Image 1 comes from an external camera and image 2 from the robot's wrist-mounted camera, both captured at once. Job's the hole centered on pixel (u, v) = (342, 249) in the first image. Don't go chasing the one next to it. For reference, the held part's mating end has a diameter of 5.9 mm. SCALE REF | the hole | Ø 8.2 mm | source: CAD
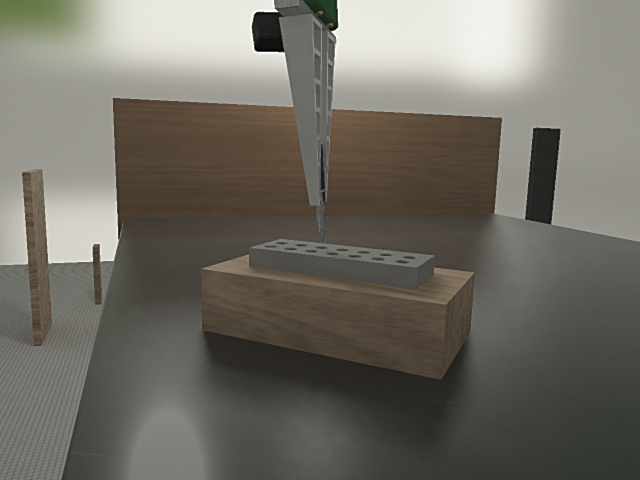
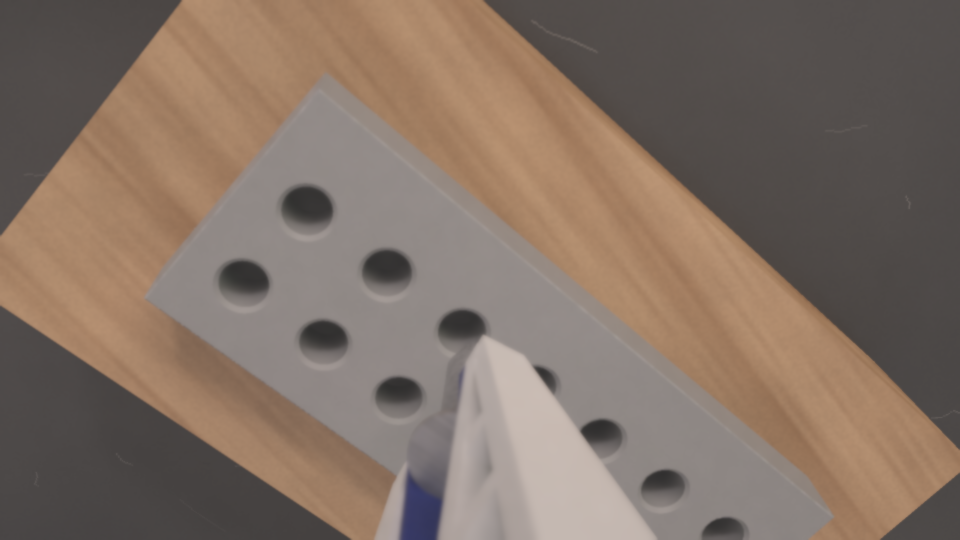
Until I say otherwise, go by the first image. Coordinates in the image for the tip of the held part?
[322, 241]
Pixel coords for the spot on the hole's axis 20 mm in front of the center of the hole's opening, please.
[343, 221]
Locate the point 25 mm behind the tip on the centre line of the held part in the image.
[319, 206]
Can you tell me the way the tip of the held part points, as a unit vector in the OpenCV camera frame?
[0.09, 0.99, 0.13]
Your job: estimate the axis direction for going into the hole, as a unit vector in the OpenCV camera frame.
[-0.02, 0.99, 0.17]
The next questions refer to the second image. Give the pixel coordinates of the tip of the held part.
[468, 347]
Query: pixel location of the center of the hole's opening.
[533, 389]
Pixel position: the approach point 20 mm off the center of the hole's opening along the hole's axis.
[549, 452]
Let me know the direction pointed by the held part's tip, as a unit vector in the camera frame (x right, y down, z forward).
[0.03, -0.32, 0.95]
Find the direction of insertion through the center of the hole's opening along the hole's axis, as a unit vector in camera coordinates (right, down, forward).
[-0.07, -0.38, 0.92]
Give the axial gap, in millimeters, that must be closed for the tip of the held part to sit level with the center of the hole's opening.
5 mm
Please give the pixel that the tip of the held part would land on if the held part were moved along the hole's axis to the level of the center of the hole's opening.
[466, 334]
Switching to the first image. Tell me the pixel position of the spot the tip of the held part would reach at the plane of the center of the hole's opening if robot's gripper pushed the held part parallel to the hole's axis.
[322, 247]
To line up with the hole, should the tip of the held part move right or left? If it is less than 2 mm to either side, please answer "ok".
right
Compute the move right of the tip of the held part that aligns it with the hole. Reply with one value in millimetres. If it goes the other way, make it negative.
14
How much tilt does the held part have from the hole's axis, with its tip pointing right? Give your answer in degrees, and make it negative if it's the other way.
7
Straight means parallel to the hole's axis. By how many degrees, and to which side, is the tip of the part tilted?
7° to the right
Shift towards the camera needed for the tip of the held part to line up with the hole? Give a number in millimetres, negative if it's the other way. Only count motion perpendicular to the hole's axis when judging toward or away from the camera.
7
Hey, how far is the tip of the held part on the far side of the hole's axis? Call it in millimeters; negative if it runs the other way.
7
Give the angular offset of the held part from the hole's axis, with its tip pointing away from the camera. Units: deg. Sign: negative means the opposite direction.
-2
